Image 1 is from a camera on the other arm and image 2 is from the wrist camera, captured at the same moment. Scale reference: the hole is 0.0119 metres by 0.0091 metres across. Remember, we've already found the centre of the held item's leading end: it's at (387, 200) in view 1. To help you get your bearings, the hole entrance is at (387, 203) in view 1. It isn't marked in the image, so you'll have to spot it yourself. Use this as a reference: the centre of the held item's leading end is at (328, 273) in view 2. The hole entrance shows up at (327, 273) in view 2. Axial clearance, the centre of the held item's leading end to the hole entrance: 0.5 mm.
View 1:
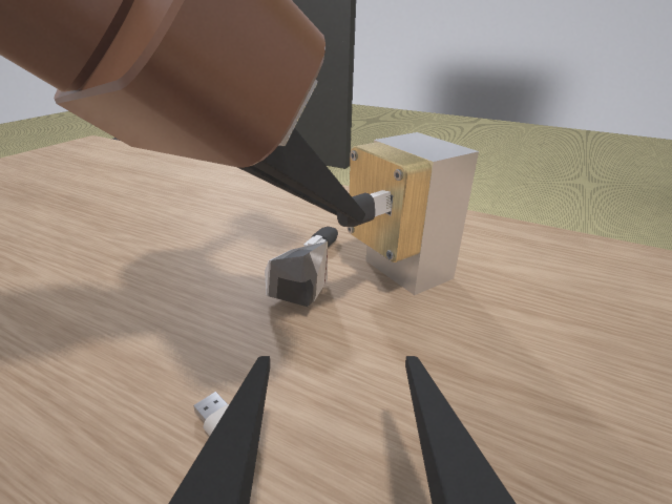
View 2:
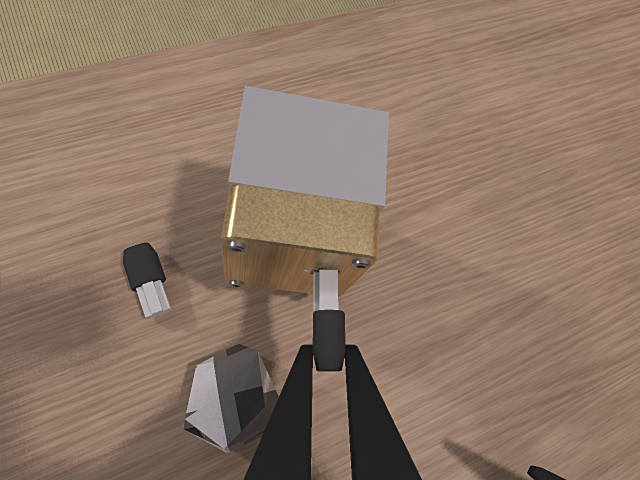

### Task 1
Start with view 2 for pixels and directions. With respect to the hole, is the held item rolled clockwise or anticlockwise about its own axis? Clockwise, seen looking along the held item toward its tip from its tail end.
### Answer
Anticlockwise
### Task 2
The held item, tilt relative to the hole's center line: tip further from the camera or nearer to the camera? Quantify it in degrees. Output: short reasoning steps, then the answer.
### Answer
If it were straight, the held item would be seen about 74° from end-on
It's seen about 75° from end-on
Its tail end leans 75 - 74 = 1° further from the camera, so its tip points nearer to the camera
Final answer: Nearer, 1°
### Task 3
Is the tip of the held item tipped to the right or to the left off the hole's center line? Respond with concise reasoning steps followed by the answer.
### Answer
Tip at (328, 273)
30 mm back along its center line: (328, 355)
If it were straight, that would be at (321, 355)
The difference has a component of 7.3 px to the right
At about 2.83 px/mm, that's 7.3 / 2.83 = 2.6 mm
Its tail end leans asin(2.6 / 30) = 5° that way, so its tip points to the left
Final answer: Left
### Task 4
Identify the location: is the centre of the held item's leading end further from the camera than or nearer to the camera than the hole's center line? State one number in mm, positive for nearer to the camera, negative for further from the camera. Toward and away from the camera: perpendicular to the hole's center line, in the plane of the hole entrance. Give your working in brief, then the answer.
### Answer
View 2: tip at (328, 273), hole at (327, 273)
View 1: tip at (387, 200), hole at (387, 203)
Let g be the gap along the axis, d the offset away from view 2's camera, and s the offset to the right in view 2
s ≈ 0.4 mm
In view 2 it looks -0.1 mm out along the axis: 0.96 g + 0.27 d = -0.1
In view 1 it looks -1.9 mm across the axis (down is positive): 0.94 d + 0.34 s = -1.9
Solving: g = 0.5 mm, d = -2.2 mm
Final answer: 2.2
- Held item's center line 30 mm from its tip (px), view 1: (348, 213)
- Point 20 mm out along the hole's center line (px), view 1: (360, 210)
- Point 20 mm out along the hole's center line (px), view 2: (323, 326)
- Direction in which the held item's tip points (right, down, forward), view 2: [0.00, -0.95, 0.33]
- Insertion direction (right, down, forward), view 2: [0.09, -0.94, 0.34]
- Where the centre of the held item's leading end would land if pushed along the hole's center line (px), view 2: (328, 272)
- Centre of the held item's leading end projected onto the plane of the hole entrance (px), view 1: (387, 200)
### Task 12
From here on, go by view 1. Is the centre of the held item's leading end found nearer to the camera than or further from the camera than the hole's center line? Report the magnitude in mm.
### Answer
Nearer, 1.1 mm
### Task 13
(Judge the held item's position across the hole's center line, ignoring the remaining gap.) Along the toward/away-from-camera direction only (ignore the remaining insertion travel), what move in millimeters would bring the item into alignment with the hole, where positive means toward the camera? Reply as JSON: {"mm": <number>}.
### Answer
{"mm": -1.1}
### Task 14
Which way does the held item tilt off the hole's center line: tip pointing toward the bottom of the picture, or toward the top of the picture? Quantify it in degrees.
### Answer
Up, 3°
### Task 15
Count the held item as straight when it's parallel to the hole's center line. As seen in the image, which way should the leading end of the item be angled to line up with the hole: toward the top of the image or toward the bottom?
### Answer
bottom
